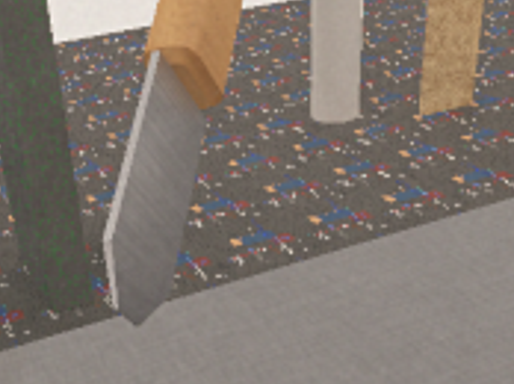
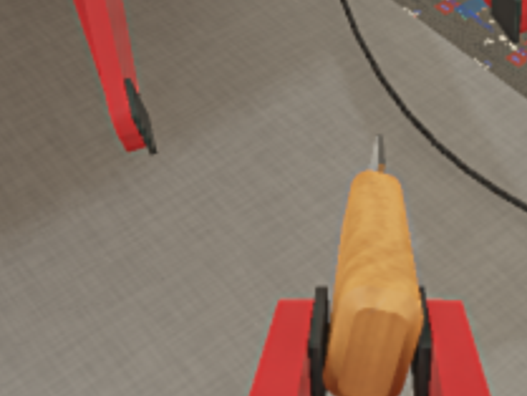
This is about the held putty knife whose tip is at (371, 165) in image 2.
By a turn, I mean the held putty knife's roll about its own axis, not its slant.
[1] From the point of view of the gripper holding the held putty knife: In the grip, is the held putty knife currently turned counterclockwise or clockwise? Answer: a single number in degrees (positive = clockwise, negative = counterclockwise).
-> +13
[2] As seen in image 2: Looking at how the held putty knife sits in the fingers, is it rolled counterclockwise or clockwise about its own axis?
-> Clockwise
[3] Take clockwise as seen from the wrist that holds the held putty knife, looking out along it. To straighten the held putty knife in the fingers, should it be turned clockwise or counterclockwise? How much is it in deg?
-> 13° counterclockwise
